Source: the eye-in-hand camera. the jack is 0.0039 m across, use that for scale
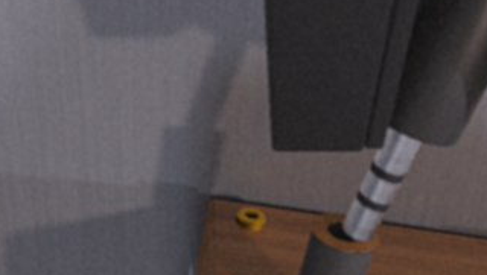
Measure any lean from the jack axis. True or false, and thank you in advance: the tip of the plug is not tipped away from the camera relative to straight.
True
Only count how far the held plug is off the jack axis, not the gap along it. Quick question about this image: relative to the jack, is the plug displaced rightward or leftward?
It's displaced rightward.
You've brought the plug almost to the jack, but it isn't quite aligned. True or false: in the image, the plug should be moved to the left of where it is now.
True
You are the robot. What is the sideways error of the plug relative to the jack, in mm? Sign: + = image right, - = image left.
+1 mm
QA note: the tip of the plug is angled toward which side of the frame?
Left
